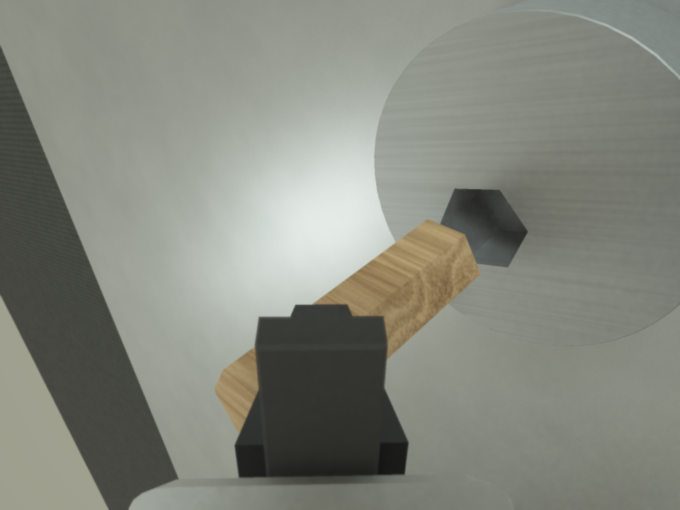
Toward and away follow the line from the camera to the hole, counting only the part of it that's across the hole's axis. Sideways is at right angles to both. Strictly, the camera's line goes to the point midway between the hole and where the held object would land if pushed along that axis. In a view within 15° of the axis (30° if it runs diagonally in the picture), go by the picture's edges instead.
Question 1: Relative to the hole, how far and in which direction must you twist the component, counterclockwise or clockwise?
Twist it 16° counterclockwise.
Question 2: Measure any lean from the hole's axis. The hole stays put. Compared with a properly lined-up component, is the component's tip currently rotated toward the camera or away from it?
The tip is rotated 7° toward the camera.
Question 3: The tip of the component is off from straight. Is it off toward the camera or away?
toward
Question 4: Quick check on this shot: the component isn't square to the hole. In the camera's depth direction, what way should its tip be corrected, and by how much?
Away from the camera, 7°
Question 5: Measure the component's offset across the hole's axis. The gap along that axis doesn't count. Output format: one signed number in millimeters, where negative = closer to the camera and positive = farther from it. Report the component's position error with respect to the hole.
6
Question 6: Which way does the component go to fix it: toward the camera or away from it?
Toward the camera, 6 mm.
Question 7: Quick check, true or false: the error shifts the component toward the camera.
False
